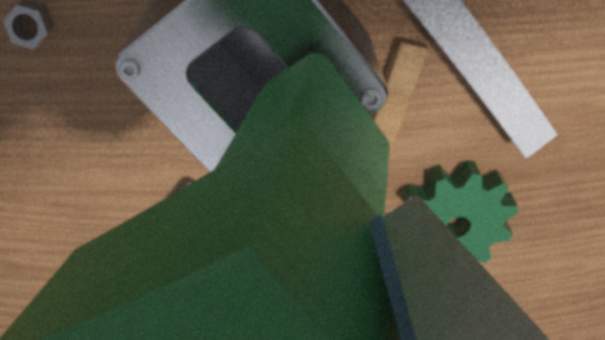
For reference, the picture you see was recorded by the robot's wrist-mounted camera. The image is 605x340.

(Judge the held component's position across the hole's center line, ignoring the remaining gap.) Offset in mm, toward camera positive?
-4.3 mm
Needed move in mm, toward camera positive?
4.3 mm
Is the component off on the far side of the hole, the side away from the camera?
Yes
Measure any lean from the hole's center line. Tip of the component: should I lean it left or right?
Left.
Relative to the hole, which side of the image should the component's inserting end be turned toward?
Left
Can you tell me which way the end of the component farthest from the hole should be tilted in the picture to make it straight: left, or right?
Right
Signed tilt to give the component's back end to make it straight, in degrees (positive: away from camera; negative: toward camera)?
+4°
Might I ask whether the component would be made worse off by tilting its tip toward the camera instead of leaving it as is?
No
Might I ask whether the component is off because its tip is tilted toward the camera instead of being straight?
No
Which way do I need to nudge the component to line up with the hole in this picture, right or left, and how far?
Left, 20.6 mm
